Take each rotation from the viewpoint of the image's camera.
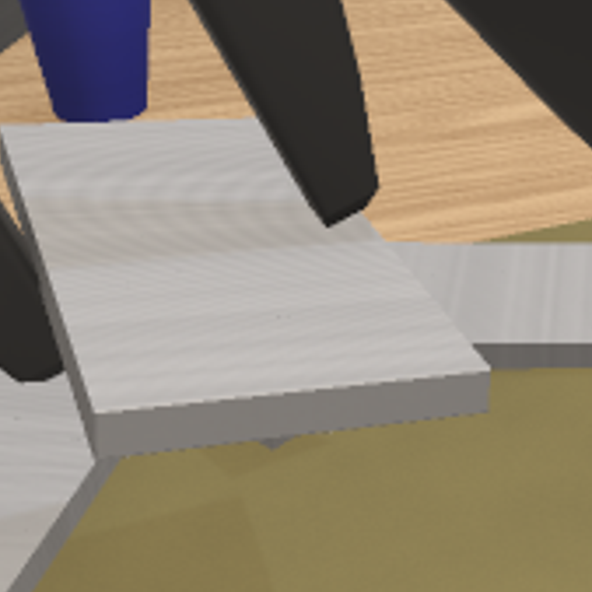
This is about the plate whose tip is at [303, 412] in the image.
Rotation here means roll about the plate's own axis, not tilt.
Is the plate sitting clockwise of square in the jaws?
yes
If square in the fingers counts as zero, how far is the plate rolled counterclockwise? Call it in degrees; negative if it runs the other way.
-28
